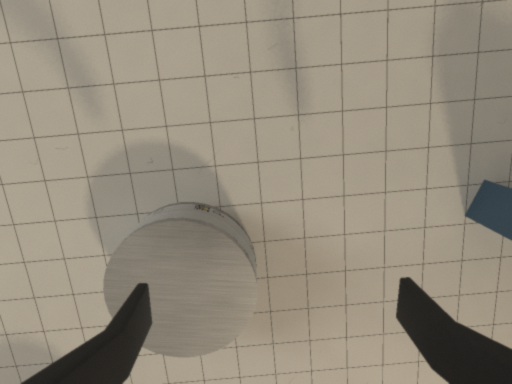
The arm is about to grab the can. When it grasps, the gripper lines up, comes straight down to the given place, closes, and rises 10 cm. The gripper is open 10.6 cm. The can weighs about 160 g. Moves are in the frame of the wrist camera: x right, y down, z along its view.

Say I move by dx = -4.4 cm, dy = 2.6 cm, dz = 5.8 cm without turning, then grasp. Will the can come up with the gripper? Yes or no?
Yes

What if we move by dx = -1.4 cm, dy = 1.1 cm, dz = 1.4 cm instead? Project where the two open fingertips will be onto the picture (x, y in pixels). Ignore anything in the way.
[129, 318] and [354, 312]

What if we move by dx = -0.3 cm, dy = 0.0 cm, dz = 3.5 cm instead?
[165, 282] and [364, 278]
